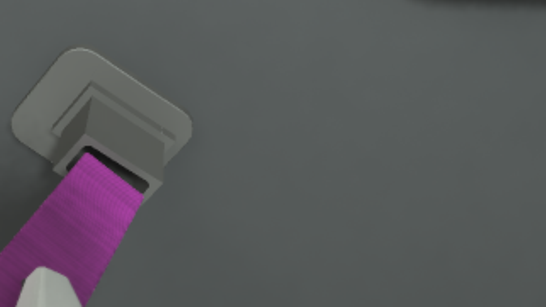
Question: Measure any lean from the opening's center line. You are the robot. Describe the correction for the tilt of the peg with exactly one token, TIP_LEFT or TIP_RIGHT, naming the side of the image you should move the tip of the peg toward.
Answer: TIP_LEFT
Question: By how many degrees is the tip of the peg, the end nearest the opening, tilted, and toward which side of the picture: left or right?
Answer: 11° to the right
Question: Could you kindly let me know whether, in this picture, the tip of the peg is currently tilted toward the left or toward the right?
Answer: The tip is tilted toward the right.
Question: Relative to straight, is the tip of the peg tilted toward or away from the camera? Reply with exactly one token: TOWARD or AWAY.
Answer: AWAY
